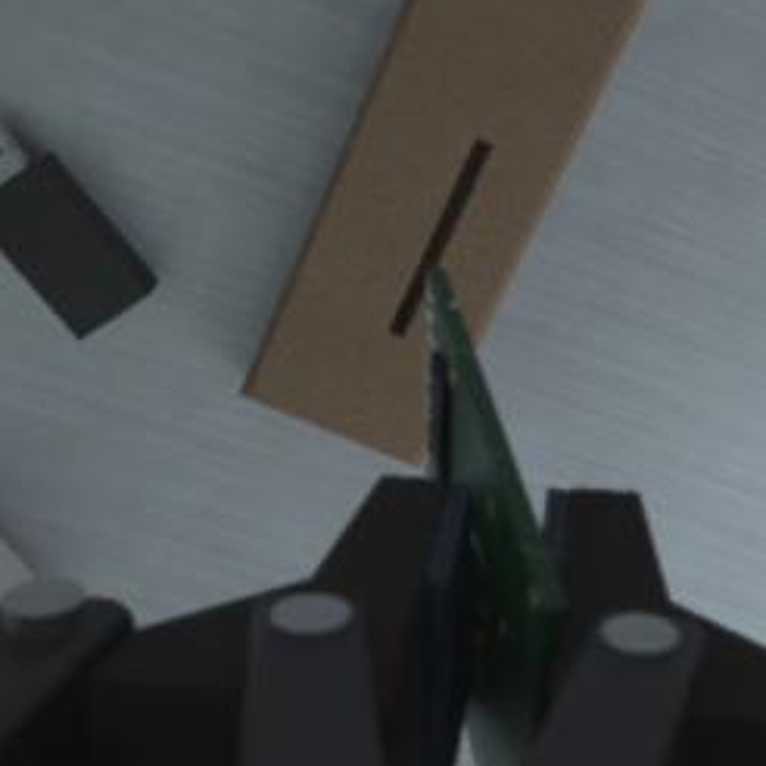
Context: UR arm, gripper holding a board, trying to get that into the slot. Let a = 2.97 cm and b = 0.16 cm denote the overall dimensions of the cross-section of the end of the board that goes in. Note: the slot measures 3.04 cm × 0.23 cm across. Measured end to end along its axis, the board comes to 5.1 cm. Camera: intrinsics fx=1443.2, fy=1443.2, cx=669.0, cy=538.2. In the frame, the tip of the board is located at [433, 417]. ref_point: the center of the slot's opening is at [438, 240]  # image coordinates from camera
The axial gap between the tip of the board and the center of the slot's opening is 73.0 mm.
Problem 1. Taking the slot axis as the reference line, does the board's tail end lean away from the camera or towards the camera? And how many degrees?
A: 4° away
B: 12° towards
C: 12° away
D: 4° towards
A

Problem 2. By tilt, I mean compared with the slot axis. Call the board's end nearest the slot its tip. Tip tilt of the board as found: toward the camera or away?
As found, the tip is tilted 4° toward the camera.

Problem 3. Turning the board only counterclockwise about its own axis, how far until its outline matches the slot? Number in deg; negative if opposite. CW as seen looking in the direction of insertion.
-23

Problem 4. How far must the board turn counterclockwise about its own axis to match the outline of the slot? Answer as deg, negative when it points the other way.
-23

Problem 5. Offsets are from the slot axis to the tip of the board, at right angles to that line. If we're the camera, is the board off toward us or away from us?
toward us

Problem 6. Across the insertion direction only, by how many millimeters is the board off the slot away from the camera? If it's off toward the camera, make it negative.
-5.5 mm

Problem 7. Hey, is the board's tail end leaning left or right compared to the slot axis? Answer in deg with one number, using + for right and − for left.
11

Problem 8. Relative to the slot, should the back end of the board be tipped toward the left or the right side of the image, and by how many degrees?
Toward the left side, 11 degrees

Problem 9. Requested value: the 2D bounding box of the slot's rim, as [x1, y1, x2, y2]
[387, 137, 492, 337]

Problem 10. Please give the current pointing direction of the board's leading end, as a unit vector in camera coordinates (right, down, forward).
[-0.27, -0.54, 0.80]

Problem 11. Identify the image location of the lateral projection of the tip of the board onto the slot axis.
[408, 467]

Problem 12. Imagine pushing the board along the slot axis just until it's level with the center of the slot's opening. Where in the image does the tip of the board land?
[455, 203]
